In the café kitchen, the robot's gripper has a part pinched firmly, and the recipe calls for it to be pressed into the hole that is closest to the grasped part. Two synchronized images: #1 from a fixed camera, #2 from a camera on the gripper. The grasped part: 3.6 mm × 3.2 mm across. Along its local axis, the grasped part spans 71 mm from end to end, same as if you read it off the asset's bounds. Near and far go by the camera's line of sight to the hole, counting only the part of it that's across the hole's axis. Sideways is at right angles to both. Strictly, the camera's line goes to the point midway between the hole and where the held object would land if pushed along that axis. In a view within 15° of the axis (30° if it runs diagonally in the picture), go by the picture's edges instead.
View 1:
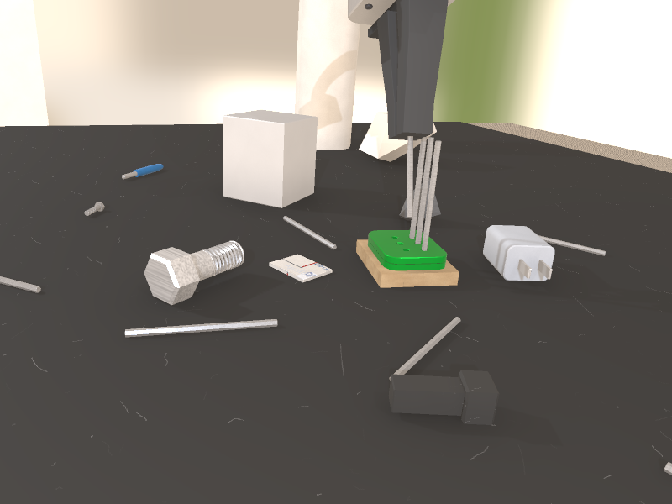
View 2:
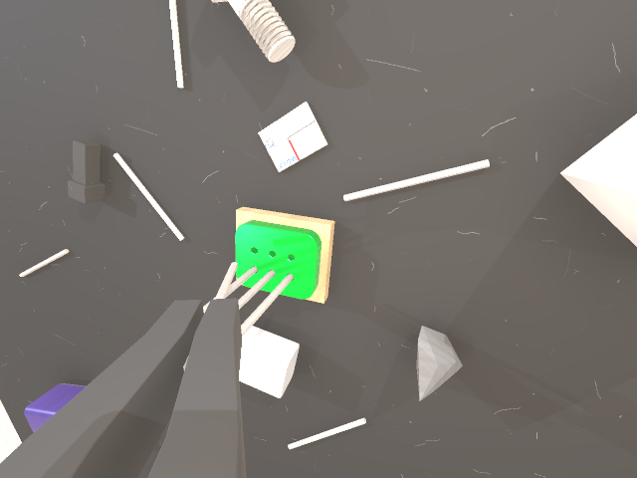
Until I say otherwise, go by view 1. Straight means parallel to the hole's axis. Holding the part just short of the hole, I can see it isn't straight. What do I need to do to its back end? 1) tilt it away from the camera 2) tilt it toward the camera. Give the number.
2
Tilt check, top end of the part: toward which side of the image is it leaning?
Left
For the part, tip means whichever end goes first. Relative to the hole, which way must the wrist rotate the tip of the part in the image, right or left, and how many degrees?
Left, 6 degrees
